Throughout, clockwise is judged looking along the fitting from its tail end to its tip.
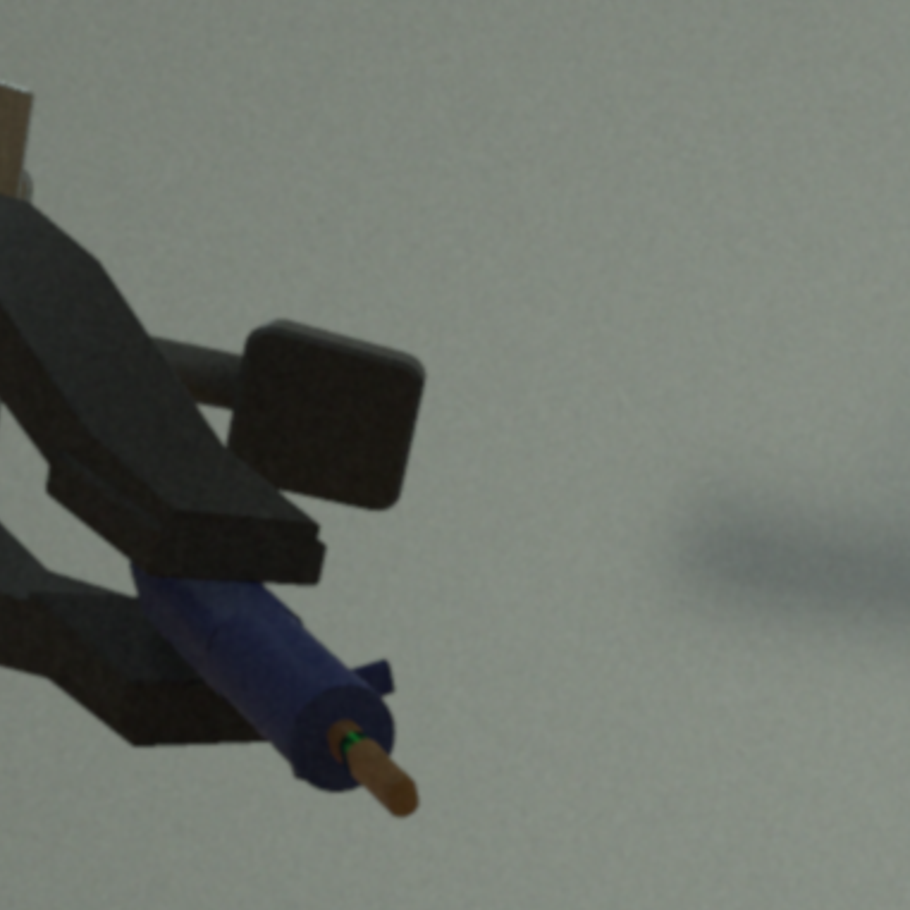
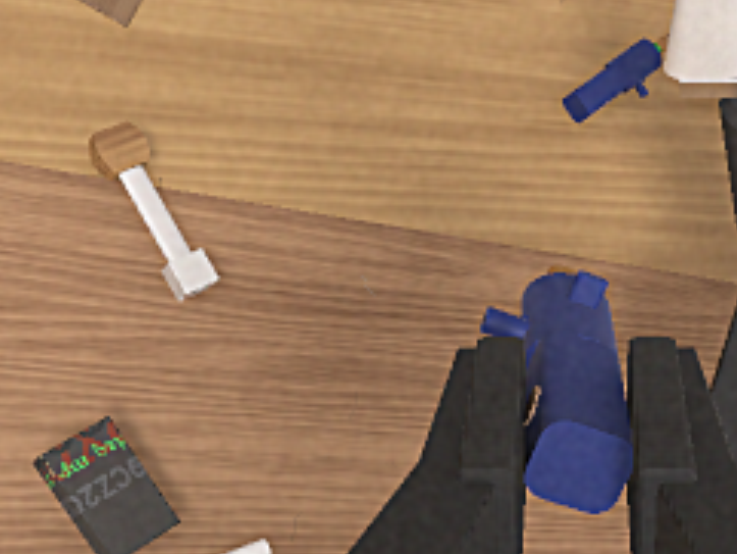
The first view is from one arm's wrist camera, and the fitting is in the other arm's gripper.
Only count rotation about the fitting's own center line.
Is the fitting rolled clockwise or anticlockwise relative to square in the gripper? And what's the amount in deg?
clockwise, 21.9°

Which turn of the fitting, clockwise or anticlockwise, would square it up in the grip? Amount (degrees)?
anticlockwise, 21.9°
